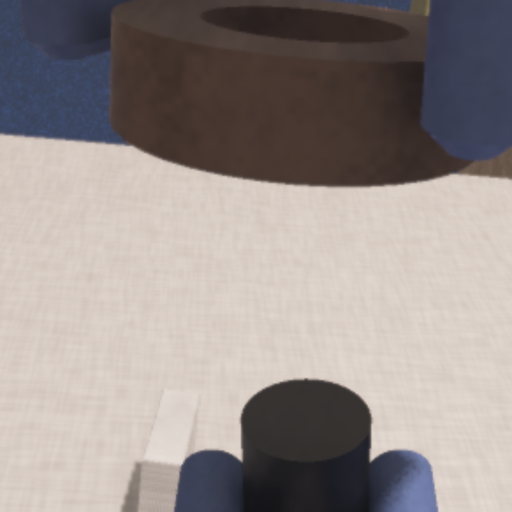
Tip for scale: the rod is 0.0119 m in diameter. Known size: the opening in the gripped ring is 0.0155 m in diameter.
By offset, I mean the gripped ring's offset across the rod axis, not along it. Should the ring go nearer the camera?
No
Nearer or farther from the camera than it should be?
nearer
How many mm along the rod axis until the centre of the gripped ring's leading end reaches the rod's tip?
28 mm
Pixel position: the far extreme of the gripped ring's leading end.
(295,91)
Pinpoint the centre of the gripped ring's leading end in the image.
(296,130)
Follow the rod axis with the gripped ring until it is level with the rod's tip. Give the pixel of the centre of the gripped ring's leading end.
(297,426)
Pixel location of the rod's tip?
(306,417)
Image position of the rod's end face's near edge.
(306,461)
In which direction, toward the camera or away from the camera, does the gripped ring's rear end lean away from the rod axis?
away
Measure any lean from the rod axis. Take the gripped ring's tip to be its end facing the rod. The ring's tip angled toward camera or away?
toward
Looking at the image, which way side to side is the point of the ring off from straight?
Left
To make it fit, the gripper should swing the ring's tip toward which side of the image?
Right
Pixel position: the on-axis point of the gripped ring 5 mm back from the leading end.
(301,66)
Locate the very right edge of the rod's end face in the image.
(371,417)
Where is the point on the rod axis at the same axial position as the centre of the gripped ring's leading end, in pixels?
(306,125)
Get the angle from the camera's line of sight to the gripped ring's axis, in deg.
75°
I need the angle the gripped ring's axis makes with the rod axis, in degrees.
9°
